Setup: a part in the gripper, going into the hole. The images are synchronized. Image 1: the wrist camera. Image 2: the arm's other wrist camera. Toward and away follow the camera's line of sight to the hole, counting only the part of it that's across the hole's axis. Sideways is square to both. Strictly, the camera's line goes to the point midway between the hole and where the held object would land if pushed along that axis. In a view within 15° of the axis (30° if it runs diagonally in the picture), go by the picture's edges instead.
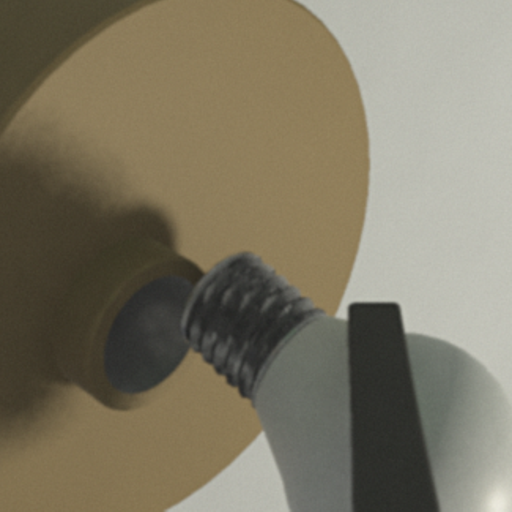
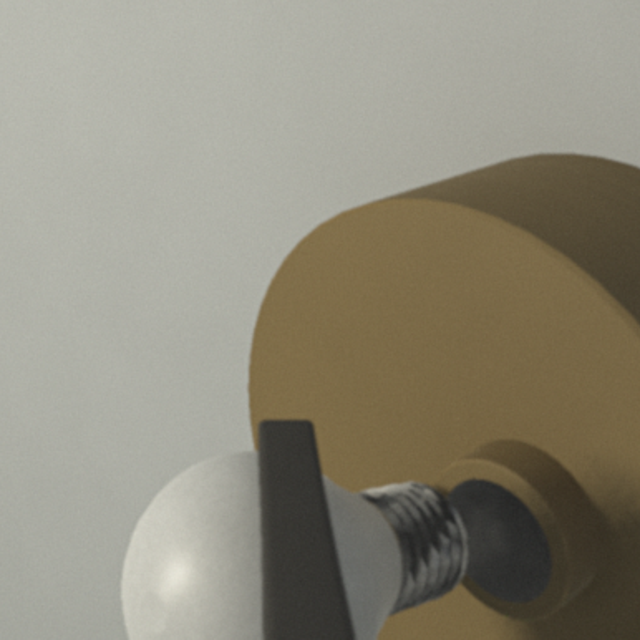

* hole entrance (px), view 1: (154, 334)
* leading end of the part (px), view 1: (218, 295)
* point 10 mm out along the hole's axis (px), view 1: (199, 363)
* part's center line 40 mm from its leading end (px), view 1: (422, 476)
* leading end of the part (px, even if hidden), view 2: (424, 538)
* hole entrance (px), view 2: (495, 540)
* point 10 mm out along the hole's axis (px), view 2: (453, 570)
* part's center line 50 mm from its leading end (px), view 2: (173, 607)
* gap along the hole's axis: 3 mm
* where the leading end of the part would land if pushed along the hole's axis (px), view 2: (437, 529)
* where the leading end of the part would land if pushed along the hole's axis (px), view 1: (203, 287)
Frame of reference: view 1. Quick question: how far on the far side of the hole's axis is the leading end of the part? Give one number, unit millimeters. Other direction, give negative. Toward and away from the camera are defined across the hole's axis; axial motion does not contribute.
4
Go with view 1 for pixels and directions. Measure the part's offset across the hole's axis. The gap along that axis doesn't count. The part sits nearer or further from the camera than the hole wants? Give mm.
Further, 4 mm.
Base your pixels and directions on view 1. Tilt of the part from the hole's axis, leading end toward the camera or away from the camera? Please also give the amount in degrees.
toward, 12°
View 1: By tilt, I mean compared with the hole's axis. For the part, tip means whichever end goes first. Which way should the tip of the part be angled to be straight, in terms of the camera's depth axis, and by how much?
Away from the camera, 12°
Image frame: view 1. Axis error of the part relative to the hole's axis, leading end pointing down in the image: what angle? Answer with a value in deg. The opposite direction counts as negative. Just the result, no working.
-10
